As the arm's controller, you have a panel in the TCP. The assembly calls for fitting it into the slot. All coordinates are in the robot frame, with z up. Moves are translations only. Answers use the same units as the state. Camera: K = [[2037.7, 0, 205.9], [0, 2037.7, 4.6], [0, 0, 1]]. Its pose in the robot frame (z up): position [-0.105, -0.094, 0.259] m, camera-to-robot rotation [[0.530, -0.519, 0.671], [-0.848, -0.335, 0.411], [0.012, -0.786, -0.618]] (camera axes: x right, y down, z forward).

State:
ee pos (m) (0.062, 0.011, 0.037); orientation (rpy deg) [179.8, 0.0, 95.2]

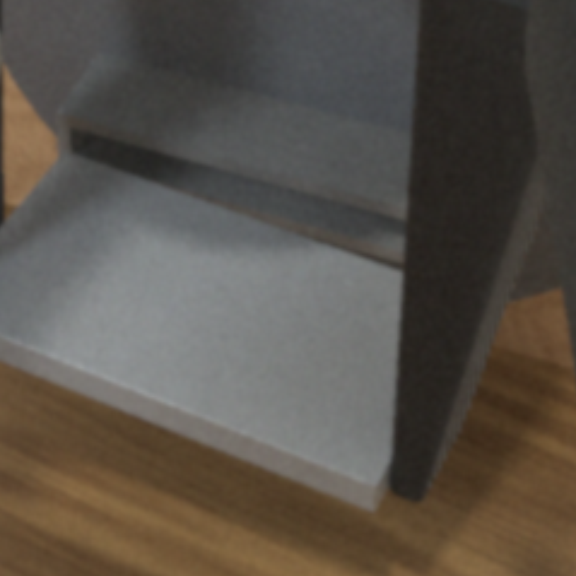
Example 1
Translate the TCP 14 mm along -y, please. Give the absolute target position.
(0.062, -0.003, 0.037)
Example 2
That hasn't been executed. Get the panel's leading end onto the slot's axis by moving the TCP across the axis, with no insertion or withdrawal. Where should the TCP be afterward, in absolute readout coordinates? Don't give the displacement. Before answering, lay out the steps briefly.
Now at (0.062, 0.011, 0.037)
Move by (0.000, 0.000, 0.001)
x: 0.062 + 0.000 = 0.062
y: 0.011 + 0.000 = 0.011
z: 0.037 + 0.001 = 0.038
Answer: (0.062, 0.011, 0.038)
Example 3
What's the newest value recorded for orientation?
[179.8, 0.0, 95.2]
